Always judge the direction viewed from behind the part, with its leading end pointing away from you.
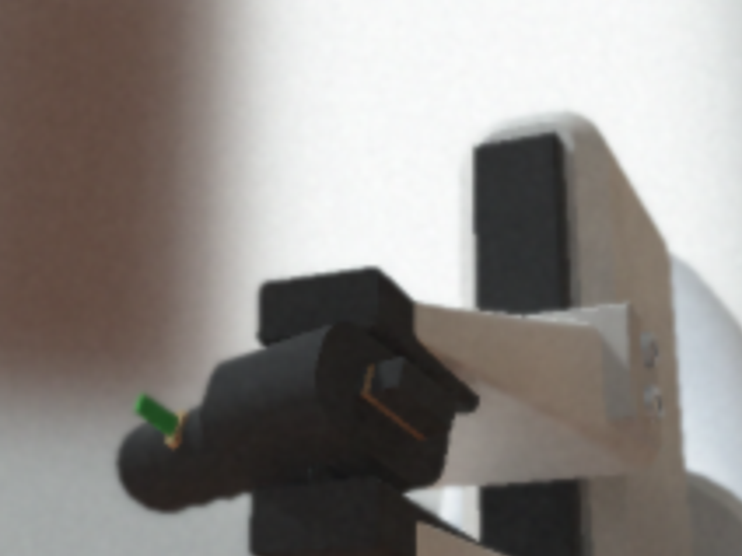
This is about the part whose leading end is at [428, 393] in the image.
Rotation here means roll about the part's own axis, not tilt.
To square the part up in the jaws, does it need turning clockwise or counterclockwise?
clockwise
